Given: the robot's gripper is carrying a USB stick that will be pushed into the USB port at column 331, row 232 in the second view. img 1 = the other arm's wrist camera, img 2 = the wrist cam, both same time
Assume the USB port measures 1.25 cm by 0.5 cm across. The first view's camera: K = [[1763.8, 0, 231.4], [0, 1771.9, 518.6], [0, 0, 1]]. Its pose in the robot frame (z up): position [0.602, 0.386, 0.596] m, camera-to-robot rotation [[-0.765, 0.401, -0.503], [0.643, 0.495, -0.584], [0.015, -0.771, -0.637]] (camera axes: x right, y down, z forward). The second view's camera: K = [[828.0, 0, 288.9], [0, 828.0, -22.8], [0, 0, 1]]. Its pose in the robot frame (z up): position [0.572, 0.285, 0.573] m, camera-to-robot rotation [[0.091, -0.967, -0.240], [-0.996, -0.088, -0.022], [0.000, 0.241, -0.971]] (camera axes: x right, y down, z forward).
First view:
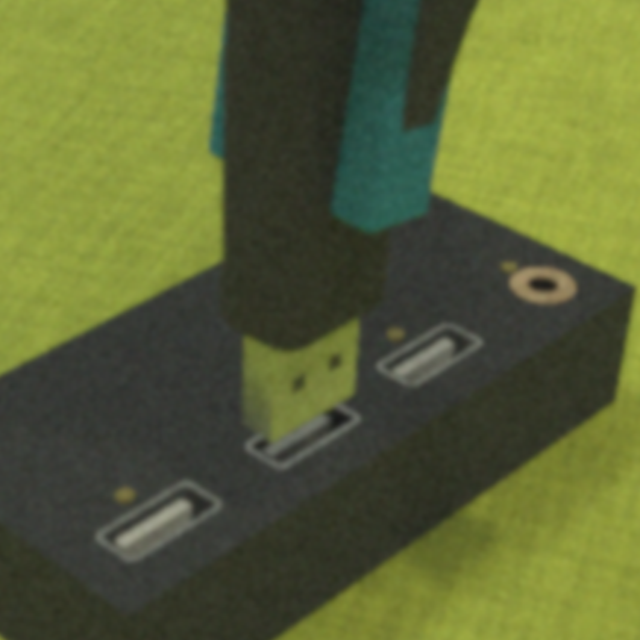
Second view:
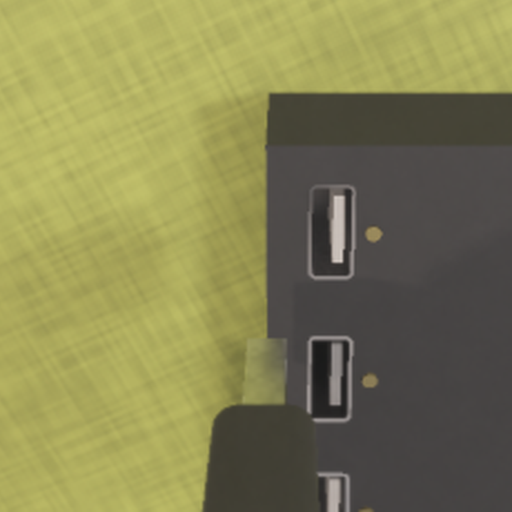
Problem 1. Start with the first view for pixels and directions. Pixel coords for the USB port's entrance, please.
(159, 520)
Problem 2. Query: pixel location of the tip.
(298, 409)
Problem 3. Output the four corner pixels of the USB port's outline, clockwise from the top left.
(98, 536), (186, 483), (219, 505), (131, 559)
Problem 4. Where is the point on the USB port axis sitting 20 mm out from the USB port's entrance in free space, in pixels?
(157, 360)
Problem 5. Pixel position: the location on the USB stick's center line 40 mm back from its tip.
(316, 32)
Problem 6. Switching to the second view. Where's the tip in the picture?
(267, 381)
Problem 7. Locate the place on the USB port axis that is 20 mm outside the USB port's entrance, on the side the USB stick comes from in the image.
(341, 336)
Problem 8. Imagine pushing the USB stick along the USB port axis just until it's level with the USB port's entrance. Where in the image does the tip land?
(269, 313)
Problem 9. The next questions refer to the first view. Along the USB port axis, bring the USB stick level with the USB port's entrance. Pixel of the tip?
(293, 505)
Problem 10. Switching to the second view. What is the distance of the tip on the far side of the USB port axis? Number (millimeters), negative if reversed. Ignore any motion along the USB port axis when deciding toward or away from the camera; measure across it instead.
11.7
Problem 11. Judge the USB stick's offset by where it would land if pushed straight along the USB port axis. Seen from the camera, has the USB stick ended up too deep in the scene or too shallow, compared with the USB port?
Too deep
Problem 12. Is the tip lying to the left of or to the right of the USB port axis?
Left
